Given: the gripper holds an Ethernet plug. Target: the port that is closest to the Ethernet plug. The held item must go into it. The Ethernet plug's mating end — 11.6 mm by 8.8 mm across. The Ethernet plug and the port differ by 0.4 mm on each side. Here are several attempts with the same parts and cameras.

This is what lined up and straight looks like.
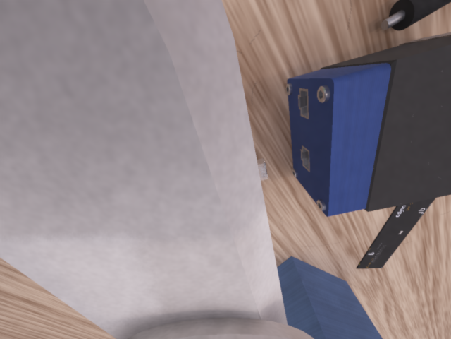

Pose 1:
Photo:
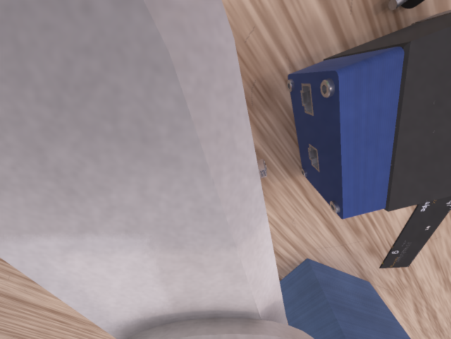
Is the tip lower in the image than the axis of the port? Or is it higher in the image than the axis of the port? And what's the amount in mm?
Higher, 2.8 mm
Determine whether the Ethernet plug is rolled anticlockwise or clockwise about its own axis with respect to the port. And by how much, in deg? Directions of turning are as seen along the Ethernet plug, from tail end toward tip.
Clockwise, 31°
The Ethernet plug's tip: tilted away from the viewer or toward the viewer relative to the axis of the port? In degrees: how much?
Away, 2°
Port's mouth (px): (314, 157)
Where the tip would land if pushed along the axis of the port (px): (310, 153)
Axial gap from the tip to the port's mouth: 27.3 mm

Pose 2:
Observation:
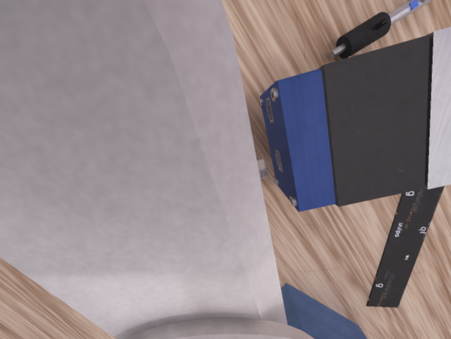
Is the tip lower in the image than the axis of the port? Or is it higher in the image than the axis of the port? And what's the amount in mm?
Lower, 2.8 mm
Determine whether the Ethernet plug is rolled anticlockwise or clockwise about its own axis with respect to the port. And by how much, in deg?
Clockwise, 40°
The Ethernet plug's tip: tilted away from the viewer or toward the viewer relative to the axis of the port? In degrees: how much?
0°
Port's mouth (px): (279, 160)
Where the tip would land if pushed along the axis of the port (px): (282, 164)
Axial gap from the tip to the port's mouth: 10.9 mm

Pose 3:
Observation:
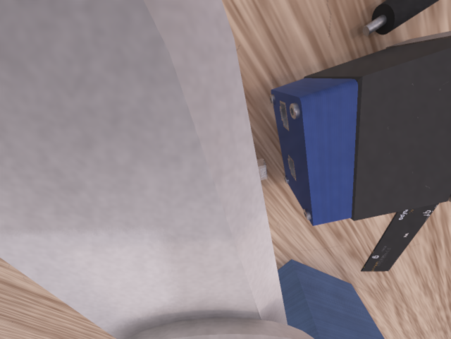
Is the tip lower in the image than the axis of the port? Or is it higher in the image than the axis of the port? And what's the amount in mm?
Higher, 3.8 mm
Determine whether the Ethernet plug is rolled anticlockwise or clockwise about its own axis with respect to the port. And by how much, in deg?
Clockwise, 11°
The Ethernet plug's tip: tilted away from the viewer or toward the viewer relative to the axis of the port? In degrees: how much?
Away, 4°
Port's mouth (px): (292, 167)
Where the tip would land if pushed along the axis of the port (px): (290, 161)
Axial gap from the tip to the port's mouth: 15.6 mm

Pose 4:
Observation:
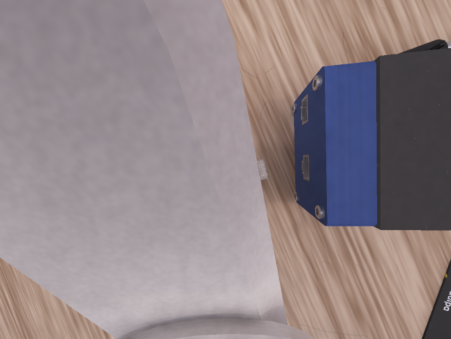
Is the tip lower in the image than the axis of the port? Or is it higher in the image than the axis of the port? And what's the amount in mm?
Higher, 0.3 mm
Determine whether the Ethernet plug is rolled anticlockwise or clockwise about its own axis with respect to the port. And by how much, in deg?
0°
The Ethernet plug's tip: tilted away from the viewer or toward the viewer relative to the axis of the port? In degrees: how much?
Away, 2°
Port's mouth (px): (306, 167)
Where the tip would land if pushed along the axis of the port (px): (303, 167)
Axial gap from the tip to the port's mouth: 22.4 mm

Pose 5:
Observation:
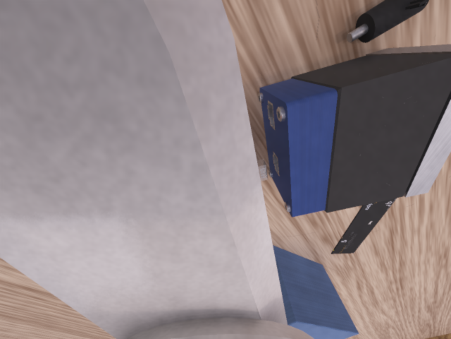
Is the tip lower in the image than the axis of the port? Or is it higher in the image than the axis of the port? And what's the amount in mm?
Lower, 1.8 mm
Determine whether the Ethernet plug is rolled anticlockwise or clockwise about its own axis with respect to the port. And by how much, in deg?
Clockwise, 2°
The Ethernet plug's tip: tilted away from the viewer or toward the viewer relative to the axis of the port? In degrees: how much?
Away, 1°
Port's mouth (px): (276, 163)
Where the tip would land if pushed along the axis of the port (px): (279, 166)
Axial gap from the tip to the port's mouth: 8.5 mm

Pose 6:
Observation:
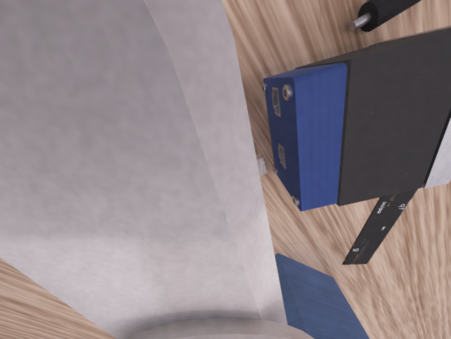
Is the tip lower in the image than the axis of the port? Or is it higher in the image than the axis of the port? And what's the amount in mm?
Lower, 1.4 mm
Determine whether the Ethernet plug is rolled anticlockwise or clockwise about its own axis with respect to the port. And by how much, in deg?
Clockwise, 4°
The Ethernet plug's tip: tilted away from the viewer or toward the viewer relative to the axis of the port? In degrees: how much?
Toward, 1°
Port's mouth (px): (282, 155)
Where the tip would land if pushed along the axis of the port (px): (283, 157)
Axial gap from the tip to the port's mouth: 12.2 mm

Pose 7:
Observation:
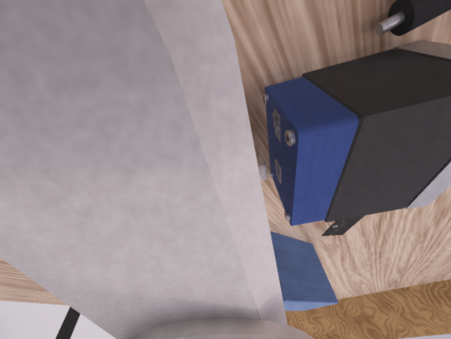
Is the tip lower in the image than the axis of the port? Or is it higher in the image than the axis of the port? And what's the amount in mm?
Higher, 2.7 mm
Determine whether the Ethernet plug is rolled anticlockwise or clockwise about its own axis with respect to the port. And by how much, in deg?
Anticlockwise, 11°
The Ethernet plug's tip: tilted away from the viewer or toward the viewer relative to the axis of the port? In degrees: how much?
Away, 2°
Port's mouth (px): (278, 171)
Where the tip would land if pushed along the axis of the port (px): (277, 166)
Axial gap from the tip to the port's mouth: 7.4 mm
